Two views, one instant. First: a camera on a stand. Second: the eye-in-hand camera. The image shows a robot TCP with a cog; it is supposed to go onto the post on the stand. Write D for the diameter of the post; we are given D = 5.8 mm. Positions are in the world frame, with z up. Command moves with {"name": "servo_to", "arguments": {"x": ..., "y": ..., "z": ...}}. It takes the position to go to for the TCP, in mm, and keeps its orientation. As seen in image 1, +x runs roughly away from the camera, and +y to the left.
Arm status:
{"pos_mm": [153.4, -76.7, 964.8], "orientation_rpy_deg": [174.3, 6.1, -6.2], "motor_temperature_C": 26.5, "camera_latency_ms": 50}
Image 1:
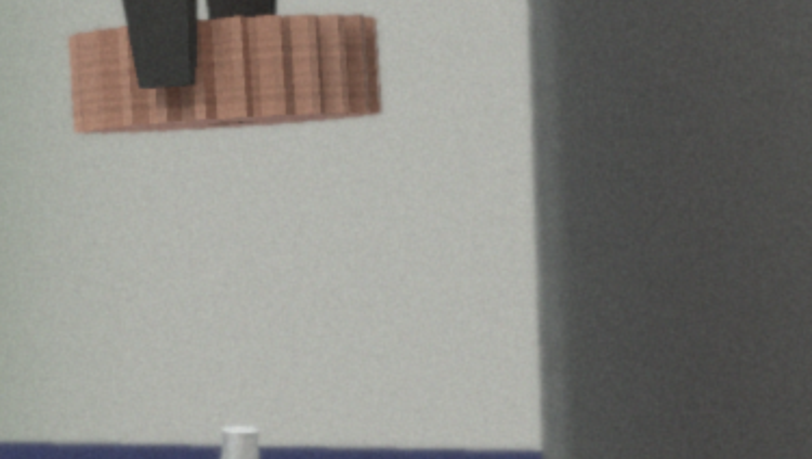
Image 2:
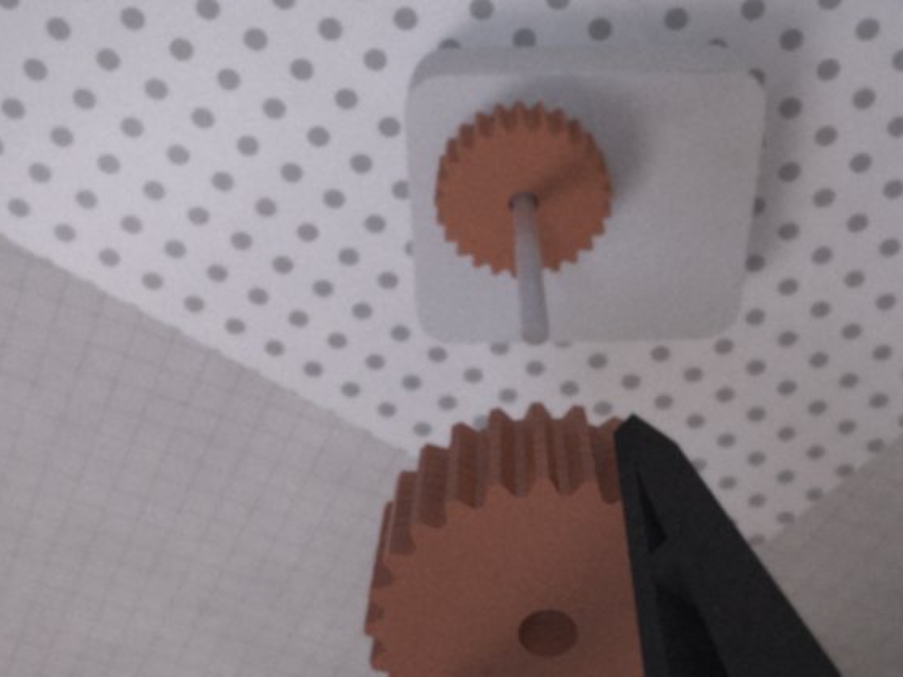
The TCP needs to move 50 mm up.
{"name": "servo_to", "arguments": {"x": 153.4, "y": -76.7, "z": 1014.8}}
